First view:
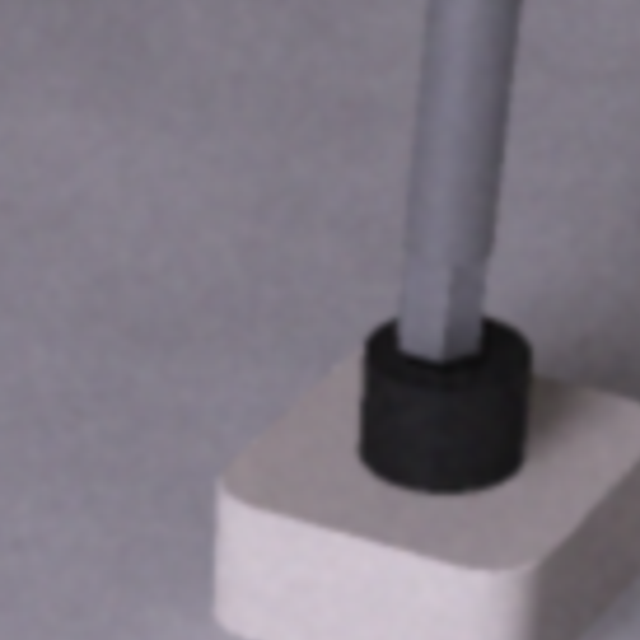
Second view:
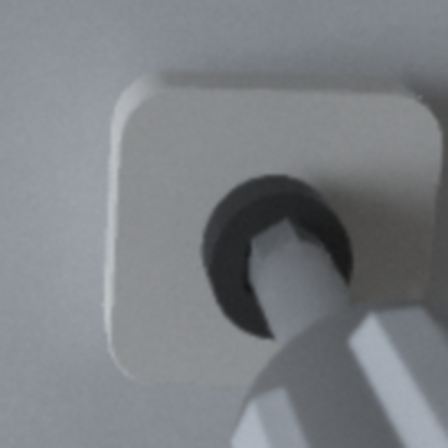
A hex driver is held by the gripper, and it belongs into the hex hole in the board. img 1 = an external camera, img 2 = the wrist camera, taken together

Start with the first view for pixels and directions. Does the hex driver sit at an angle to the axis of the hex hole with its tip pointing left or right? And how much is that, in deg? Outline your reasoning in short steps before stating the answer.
Tip at (436, 344)
30 mm back along its center line: (470, 38)
If it were straight, that would be at (456, 37)
The difference has a component of 13.5 px right
At about 11.73 px/mm, that's 13.5 / 11.73 = 1.2 mm
Its back end leans asin(1.2 / 30) = 2° that way, so its tip points left
Final answer: left, 2°
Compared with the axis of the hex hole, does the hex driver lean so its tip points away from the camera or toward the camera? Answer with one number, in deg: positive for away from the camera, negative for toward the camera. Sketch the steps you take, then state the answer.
Tip at (436, 344)
30 mm back along its center line: (470, 38)
If it were straight, that would be at (456, 37)
The difference has a component of 0.5 px toward the camera
At about 4.89 px/mm, that's 0.5 / 4.89 = 0.1 mm
Its back end leans asin(0.1 / 30) = 0° that way
Final answer: 0
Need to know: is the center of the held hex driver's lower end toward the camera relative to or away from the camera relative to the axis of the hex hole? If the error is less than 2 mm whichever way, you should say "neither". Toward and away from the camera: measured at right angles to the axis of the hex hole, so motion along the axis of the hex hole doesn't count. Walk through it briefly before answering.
The first view: tip at (436, 344), hex hole at (448, 350)
The second view: tip at (283, 257), hex hole at (281, 268)
Let g be the gap along the axis, d the offset away from the first view's camera, and s the offset to the right in the first view
s ≈ -1.1 mm
In the first view it looks 0.5 mm out along the axis: 0.88 g + 0.48 d = 0.5
In the second view it looks 0.7 mm across the axis (right is positive): 0.99 d - 0.16 s = 0.7
Solving: g = 0.3 mm, d = 0.5 mm
Final answer: neither
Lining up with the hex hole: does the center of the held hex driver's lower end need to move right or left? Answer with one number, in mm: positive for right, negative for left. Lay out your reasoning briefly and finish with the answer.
Tip at (436, 344), hex hole at (448, 350)
Gap along the axis ≈ 0.3 mm
Pushed straight in, it lands at (436, 347)
Its miss has a component of 11.8 px left
Scale that way ≈ 11.2 px/mm
Offset = 11.8 / 11.2 = 1.1 mm
Final answer: 1.1
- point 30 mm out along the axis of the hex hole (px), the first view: (468, 43)
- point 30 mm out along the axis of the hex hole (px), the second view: (320, 341)
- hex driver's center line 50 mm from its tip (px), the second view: (362, 414)
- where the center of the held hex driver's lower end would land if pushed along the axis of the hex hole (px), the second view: (282, 256)
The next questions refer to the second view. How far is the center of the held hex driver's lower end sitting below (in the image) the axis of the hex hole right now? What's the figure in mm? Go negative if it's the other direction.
-1.2
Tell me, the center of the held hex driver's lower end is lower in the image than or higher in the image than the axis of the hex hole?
higher
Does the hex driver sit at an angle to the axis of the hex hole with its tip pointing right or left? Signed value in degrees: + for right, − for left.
-1
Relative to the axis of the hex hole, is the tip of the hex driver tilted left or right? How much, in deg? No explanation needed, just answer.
left, 1°
